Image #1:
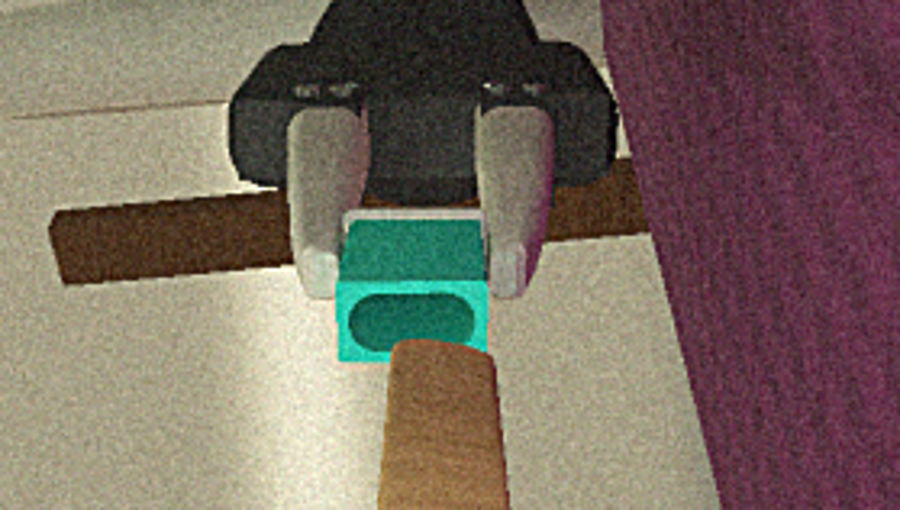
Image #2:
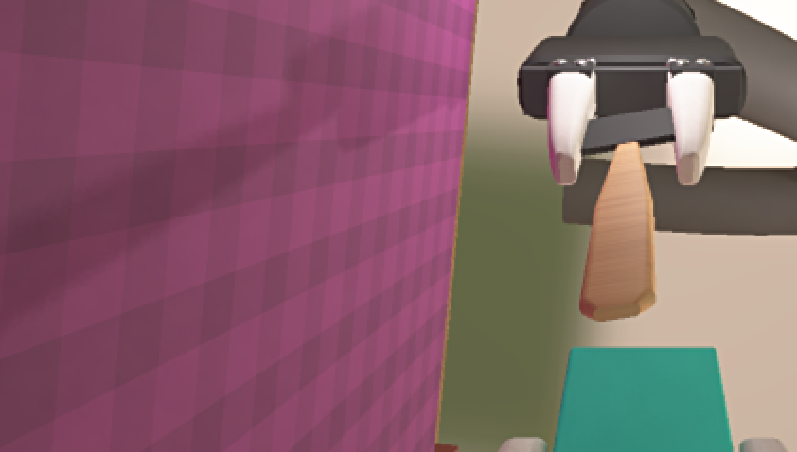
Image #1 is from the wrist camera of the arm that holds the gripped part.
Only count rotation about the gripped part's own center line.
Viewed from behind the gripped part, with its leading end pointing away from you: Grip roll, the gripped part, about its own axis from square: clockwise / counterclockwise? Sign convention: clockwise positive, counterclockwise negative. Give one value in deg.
+9
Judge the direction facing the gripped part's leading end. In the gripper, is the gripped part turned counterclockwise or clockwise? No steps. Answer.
counterclockwise
